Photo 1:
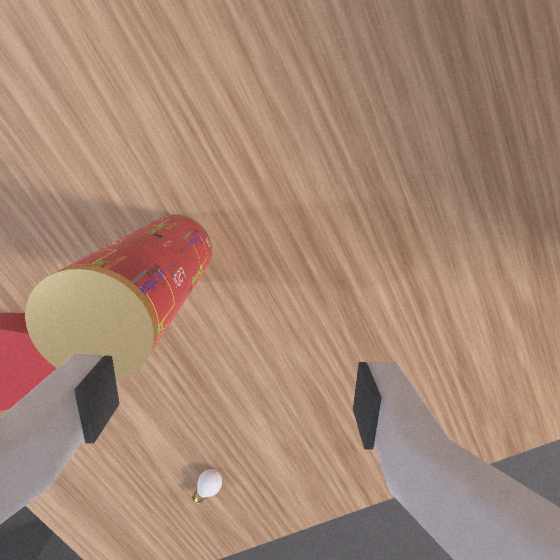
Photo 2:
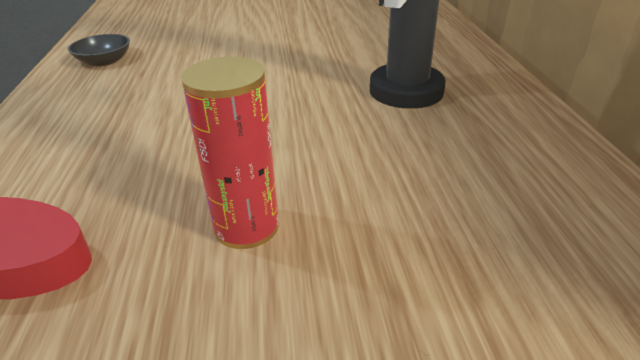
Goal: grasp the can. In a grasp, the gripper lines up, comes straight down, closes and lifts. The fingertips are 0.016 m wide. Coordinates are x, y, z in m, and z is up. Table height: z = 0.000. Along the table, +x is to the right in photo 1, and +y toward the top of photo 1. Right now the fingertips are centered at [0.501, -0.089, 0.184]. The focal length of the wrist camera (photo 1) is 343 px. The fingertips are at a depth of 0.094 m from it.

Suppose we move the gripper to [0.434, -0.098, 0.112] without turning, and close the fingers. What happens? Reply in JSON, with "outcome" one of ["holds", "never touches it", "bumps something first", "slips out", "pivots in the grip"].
{"outcome": "holds"}

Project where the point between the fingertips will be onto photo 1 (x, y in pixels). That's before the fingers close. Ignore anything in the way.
[115, 306]

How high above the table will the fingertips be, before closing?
0.112 m

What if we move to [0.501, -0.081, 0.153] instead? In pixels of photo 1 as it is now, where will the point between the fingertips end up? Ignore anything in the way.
[245, 310]

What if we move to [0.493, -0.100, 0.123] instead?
[236, 320]
